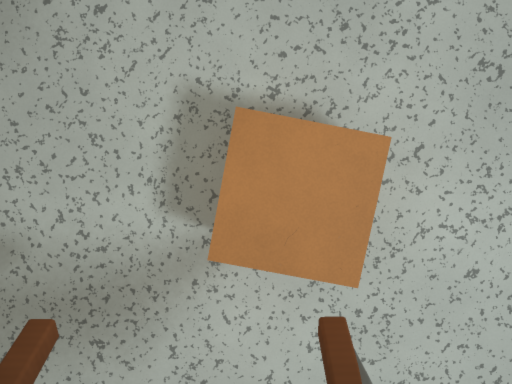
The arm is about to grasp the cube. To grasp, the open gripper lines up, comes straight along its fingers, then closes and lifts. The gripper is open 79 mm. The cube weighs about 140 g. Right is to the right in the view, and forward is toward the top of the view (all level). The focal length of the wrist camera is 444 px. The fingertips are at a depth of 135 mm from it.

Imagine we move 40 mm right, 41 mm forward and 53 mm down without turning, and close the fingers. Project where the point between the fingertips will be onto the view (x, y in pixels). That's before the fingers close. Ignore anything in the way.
(301, 178)

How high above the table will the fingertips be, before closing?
20 mm

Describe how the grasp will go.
It's held firmly, and lifts cleanly.

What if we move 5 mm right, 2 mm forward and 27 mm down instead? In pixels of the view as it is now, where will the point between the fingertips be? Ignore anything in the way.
(212, 292)

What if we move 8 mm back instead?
(188, 351)

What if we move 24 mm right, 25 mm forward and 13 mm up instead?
(270, 254)
